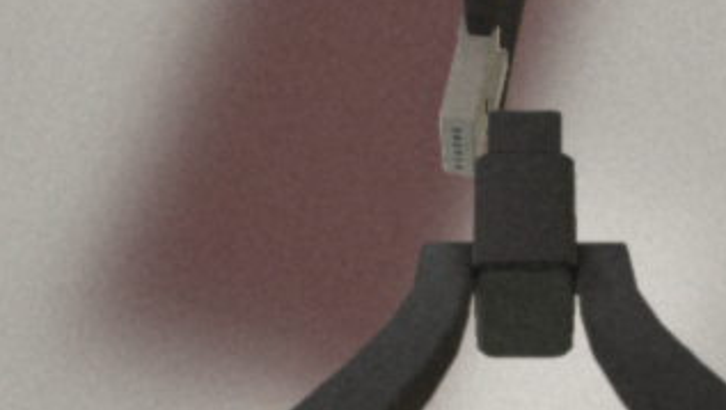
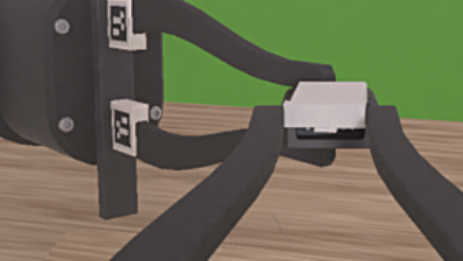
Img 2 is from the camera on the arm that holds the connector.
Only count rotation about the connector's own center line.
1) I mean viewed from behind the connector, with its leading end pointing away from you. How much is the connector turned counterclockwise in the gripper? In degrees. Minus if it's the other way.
2.1
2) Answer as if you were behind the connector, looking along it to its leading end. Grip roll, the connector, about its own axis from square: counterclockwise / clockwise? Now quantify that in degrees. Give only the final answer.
2.1° counterclockwise
